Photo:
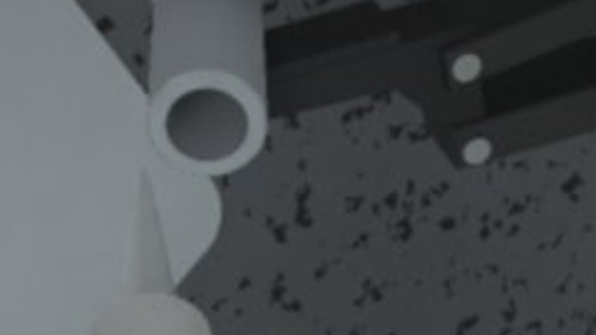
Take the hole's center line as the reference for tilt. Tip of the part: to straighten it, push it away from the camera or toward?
Away
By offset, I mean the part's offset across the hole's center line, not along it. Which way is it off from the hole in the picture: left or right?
Left
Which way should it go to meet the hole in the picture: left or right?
Right
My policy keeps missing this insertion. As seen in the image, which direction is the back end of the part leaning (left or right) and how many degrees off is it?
Right, 3 degrees
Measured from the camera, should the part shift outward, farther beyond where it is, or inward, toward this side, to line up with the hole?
Inward
